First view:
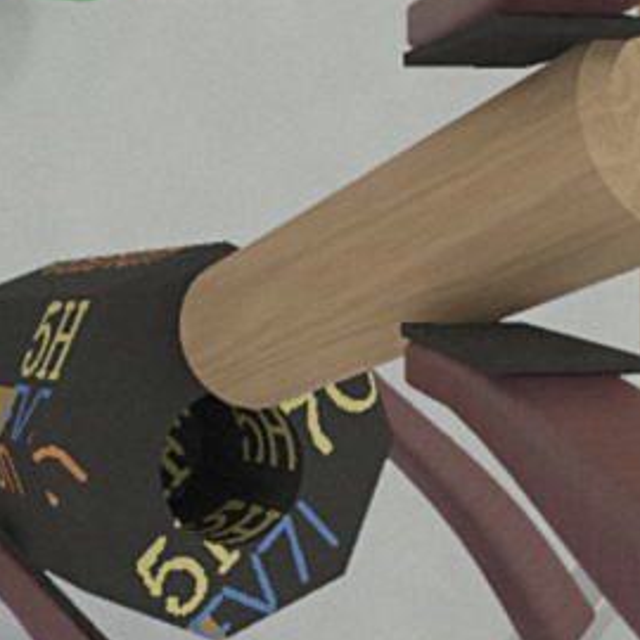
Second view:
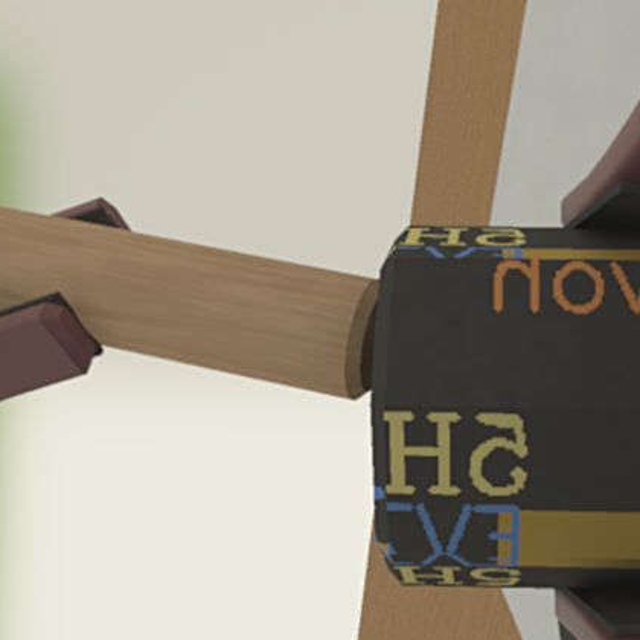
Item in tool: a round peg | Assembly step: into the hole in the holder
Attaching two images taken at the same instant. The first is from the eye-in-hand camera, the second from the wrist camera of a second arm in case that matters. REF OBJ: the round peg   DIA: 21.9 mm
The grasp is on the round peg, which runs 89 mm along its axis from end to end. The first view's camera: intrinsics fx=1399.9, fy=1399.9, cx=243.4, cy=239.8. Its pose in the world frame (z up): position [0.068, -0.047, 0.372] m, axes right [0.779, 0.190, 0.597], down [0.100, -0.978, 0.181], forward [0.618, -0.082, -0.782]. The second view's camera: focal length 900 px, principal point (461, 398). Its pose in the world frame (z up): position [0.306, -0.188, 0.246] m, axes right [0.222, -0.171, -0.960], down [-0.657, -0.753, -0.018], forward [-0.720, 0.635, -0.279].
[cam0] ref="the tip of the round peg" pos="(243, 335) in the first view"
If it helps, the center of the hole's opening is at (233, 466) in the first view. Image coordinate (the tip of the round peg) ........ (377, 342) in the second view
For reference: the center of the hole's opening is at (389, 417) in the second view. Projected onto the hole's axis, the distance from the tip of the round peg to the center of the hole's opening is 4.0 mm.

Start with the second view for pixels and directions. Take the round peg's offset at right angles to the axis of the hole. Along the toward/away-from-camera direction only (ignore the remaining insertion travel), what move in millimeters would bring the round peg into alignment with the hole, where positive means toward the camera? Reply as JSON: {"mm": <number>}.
{"mm": 14.4}
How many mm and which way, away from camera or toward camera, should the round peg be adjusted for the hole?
14.4 mm toward the camera.
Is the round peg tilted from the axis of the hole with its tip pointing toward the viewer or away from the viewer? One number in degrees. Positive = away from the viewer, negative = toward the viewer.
-8.2
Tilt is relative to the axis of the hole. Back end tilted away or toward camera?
away
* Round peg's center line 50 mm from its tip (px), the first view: (440, 239)
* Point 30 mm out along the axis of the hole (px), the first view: (331, 489)
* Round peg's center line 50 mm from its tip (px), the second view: (122, 289)
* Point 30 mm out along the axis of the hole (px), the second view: (204, 414)
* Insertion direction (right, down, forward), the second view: [1.00, 0.02, -0.03]
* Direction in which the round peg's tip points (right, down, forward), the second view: [0.96, 0.21, -0.17]
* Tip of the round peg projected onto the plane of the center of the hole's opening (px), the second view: (399, 342)
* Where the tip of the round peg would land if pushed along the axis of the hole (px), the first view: (231, 335)
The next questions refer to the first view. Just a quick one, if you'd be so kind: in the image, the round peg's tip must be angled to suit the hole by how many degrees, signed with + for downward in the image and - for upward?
-13.5°
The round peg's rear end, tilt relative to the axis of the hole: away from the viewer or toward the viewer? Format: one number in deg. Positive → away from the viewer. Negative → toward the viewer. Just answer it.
0.7
